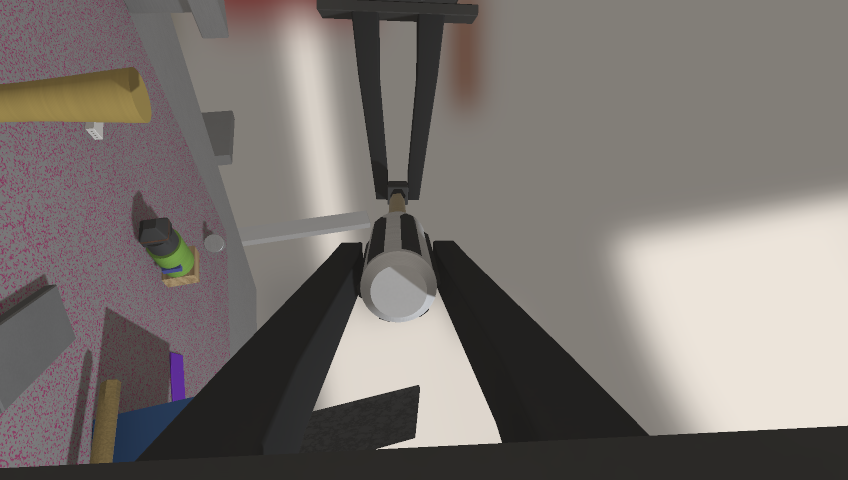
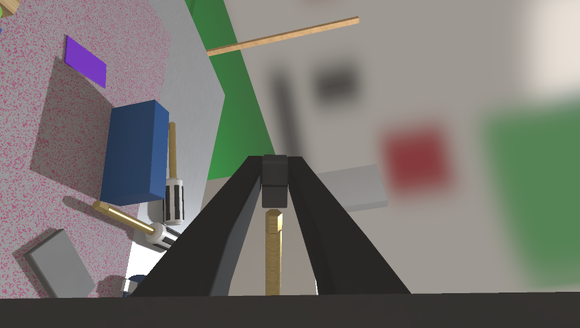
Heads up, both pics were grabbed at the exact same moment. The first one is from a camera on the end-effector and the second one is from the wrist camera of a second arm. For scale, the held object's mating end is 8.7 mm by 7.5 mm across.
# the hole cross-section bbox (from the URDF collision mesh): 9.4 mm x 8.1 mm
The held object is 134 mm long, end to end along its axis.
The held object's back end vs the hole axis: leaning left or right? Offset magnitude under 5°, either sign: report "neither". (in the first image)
neither
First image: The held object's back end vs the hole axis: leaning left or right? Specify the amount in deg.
0.0°
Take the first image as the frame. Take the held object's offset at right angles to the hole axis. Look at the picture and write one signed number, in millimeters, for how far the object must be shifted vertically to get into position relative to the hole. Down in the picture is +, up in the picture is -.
-1.3 mm
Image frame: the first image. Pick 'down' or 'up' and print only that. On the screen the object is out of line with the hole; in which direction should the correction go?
up
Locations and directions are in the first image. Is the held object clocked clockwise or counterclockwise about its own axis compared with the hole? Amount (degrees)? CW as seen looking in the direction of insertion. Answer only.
1.9° counterclockwise
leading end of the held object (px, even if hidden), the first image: x=397, y=200
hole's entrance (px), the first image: x=397, y=195
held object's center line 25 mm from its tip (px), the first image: x=397, y=209
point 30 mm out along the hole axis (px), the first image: x=398, y=206
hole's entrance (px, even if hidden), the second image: x=274, y=203
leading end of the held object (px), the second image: x=273, y=212
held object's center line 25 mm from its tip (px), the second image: x=273, y=252
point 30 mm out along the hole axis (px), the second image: x=274, y=252
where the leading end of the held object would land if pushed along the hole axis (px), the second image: x=273, y=201
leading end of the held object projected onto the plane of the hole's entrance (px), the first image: x=397, y=198
